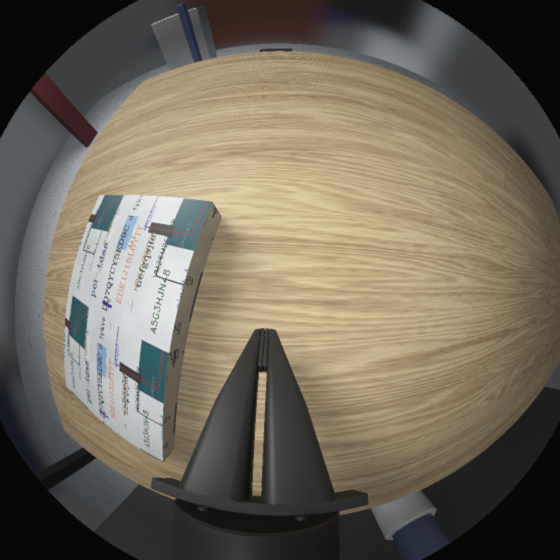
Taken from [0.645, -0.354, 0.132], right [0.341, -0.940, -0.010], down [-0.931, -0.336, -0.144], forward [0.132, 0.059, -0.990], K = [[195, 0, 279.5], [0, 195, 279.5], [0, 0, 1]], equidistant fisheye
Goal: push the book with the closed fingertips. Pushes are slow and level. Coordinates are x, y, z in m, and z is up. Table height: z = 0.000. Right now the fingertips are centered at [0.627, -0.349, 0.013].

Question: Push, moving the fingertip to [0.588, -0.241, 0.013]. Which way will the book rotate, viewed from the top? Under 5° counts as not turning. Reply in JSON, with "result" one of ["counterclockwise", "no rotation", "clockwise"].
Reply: {"result": "no rotation"}

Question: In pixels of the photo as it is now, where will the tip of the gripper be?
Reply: [124, 320]

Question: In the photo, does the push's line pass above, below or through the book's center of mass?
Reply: Through it
